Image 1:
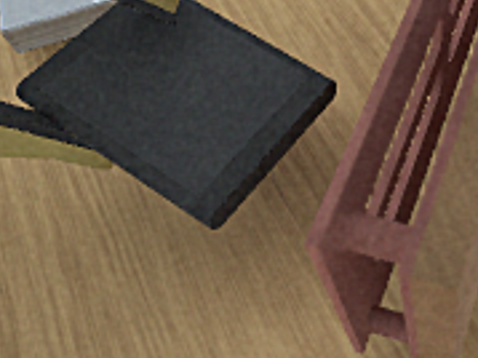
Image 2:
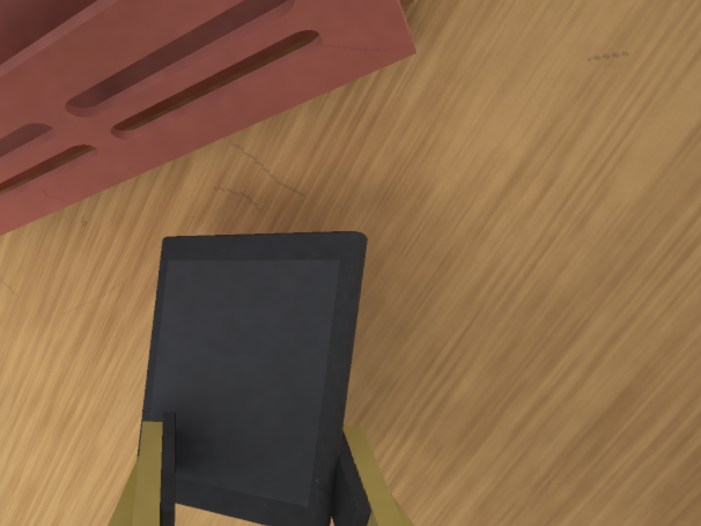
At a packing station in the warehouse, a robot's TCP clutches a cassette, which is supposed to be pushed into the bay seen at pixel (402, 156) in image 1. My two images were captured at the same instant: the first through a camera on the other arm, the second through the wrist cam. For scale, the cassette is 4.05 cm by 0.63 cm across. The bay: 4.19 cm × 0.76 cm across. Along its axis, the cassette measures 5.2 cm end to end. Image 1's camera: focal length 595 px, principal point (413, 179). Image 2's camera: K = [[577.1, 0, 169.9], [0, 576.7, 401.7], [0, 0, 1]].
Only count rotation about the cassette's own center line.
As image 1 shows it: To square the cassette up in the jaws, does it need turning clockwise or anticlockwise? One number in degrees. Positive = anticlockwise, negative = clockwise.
30.9

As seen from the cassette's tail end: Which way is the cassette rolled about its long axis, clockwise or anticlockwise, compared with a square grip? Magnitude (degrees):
30.9° anticlockwise
